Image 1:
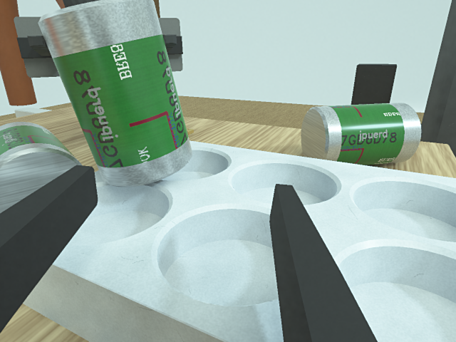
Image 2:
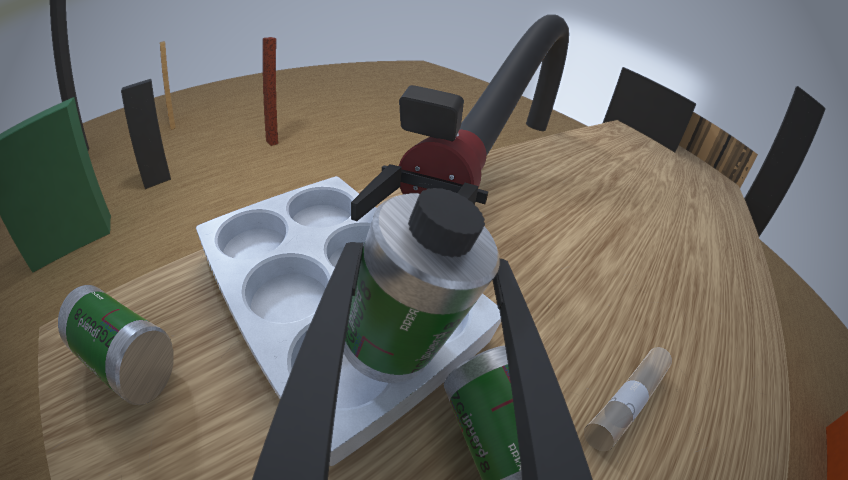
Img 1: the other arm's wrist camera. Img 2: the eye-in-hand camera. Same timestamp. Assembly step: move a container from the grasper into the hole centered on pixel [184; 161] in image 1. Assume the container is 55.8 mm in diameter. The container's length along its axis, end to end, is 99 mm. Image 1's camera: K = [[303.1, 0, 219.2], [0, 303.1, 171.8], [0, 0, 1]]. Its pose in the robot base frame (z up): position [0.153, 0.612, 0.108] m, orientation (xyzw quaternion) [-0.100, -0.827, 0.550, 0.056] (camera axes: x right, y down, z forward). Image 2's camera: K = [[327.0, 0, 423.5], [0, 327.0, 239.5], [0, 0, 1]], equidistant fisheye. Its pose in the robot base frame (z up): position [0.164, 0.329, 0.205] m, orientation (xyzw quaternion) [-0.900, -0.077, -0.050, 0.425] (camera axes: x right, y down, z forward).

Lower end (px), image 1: (149, 165)
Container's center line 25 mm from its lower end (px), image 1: (136, 127)
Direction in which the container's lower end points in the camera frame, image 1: [0.19, 0.88, 0.43]
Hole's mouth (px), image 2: (341, 358)
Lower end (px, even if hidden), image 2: (385, 341)
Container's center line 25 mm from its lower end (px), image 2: (397, 317)
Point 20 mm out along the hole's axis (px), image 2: (340, 340)
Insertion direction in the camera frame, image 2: [-0.16, 0.76, 0.63]
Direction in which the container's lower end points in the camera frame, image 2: [-0.34, 0.72, 0.61]
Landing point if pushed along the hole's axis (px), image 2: (385, 345)
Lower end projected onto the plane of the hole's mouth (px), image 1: (150, 173)

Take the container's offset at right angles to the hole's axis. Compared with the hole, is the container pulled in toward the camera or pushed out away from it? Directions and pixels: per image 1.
Pulled in

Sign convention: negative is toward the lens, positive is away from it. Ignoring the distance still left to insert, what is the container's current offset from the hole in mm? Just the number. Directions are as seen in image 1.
-16.0

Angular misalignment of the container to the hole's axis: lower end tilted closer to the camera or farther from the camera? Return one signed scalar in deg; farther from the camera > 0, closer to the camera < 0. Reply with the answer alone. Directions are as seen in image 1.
1

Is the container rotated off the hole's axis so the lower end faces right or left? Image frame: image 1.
Right

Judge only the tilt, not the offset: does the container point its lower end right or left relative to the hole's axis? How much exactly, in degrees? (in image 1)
11° right
